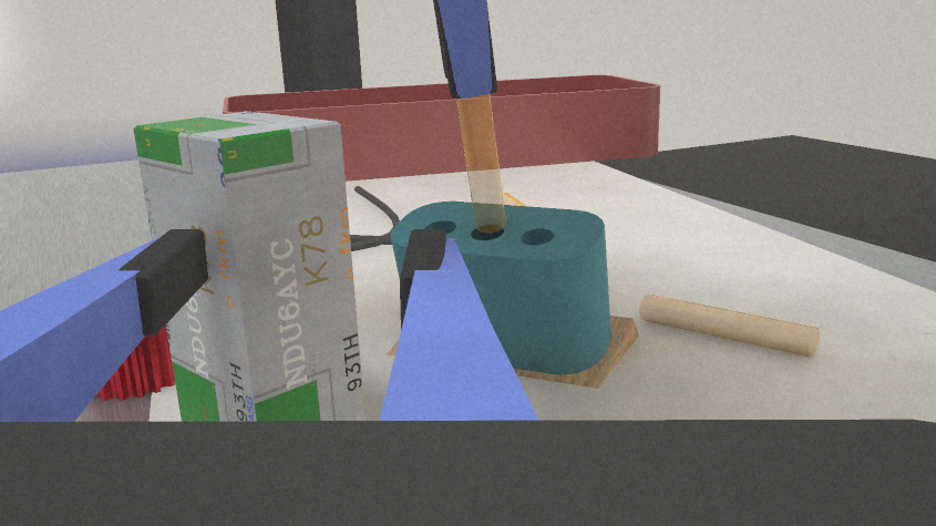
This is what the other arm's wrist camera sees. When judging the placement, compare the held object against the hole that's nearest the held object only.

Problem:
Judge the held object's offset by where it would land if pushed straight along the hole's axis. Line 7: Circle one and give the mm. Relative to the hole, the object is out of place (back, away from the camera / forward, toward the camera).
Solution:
Back, away from the camera, 2.7 mm

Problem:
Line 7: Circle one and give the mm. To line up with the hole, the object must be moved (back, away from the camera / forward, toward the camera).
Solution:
Forward, toward the camera, 2.7 mm

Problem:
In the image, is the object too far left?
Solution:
No

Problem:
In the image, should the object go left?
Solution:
Yes

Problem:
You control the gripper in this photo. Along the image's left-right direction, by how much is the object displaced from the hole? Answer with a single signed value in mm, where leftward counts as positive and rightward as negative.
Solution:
-1.2 mm
